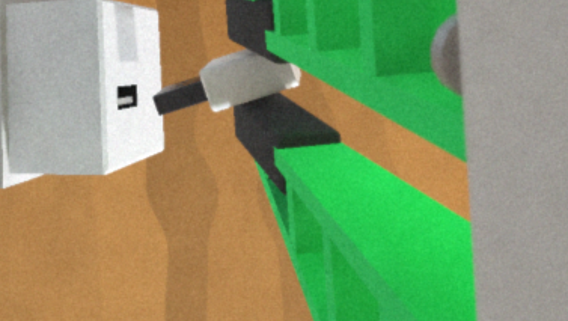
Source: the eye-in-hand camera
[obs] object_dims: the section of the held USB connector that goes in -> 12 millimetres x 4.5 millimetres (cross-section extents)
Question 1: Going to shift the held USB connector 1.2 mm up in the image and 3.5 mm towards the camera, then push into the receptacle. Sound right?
Not yet. Tilt the held USB connector's back end 15 degrees down in the image, pivoting on its tip. Turn it 8 degrees clockwise, as seen from its back end. Then make that move, and push it straight in.

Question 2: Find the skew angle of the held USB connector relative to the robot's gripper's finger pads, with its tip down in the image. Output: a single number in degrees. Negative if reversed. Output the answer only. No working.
15

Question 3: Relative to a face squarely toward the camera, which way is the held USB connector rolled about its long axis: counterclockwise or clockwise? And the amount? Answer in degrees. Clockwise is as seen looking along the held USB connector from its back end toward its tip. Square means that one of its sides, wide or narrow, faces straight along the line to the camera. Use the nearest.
Counterclockwise, 7 degrees

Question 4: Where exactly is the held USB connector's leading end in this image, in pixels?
(161, 101)

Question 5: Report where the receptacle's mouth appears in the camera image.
(127, 96)

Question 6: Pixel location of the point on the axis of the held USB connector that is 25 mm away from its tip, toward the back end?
(268, 67)

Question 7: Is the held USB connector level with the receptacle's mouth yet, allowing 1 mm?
No

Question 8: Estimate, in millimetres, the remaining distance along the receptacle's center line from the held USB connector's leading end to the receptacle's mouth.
6.7 mm

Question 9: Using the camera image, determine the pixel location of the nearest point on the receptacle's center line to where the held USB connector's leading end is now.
(156, 95)

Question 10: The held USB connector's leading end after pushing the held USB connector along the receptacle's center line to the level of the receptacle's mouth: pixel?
(133, 101)
